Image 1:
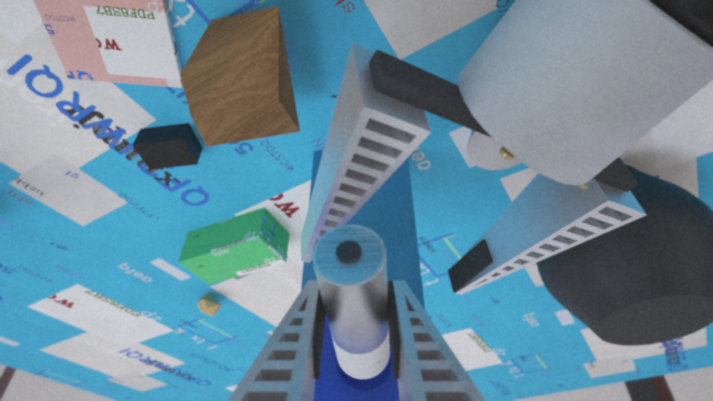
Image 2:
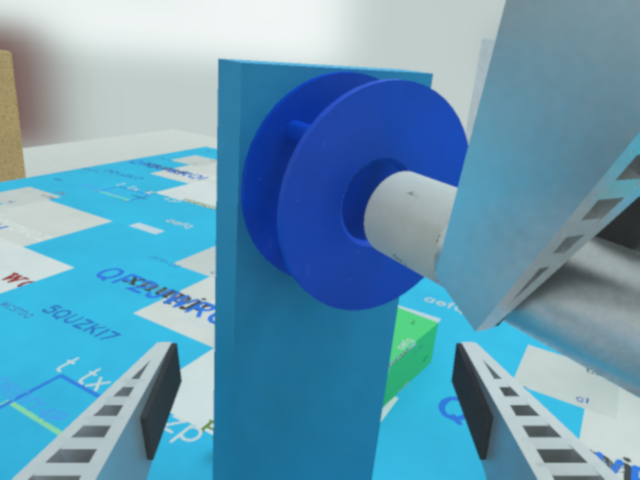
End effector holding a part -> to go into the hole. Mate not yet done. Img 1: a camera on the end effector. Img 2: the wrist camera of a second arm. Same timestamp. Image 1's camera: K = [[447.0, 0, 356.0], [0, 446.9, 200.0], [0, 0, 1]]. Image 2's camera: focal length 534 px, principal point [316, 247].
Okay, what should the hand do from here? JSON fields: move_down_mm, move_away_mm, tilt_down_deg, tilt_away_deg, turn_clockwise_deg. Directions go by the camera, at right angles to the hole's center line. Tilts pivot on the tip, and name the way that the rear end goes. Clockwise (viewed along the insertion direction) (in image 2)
{"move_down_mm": -0.1, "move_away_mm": -0.1, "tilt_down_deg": 0, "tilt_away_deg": 0, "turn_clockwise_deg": 0}
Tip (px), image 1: [363, 352]
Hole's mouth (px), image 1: [364, 360]
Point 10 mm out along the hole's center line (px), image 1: [362, 350]
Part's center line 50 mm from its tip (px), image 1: [354, 289]
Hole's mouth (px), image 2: [378, 203]
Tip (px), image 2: [397, 212]
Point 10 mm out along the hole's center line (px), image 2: [403, 214]
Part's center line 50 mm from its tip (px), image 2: [582, 296]
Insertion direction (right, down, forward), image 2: [-0.53, -0.34, 0.78]
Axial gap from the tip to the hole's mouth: 7.6 mm
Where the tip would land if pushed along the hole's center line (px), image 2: [378, 203]
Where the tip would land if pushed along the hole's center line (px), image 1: [364, 360]
